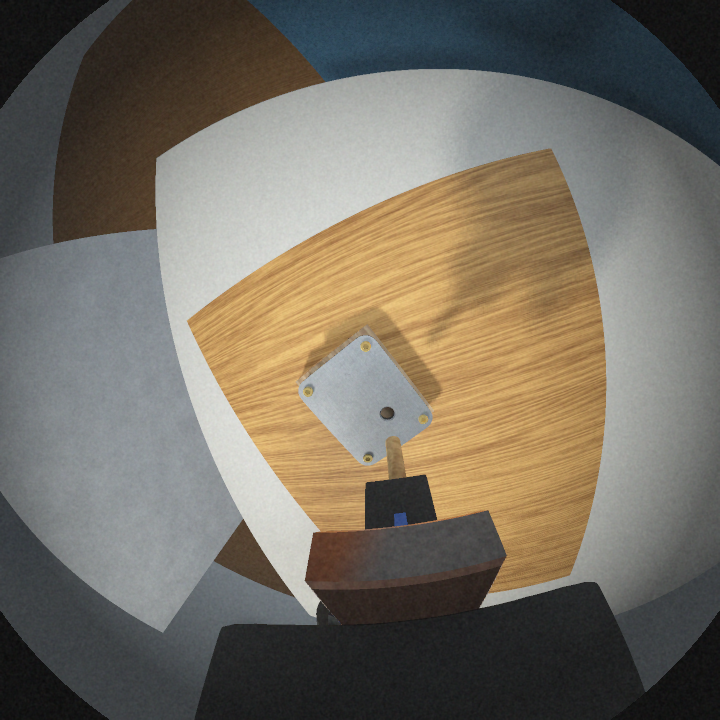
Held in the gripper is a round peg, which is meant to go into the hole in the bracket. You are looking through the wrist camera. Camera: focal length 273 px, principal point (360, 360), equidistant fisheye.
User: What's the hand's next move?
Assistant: Swing the round peg's back end 3° right and 8° to the near side, pivoting on its tip. Move the round peg 1 mm right and 3 mm to the near side. Then push it straight in.
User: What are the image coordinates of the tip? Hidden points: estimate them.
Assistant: (392, 442)
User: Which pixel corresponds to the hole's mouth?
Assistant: (387, 413)
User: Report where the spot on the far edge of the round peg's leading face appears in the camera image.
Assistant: (394, 447)
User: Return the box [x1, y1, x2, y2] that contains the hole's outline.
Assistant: [380, 407, 394, 420]
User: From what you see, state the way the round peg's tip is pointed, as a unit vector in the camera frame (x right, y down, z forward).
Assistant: [0.02, -0.33, 0.94]
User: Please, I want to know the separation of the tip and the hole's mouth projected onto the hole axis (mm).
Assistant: 25 mm
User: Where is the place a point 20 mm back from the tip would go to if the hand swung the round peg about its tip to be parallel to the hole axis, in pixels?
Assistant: (398, 467)
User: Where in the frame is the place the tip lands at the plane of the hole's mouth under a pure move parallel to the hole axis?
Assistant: (387, 419)
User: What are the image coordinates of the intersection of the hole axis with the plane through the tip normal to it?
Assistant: (393, 436)
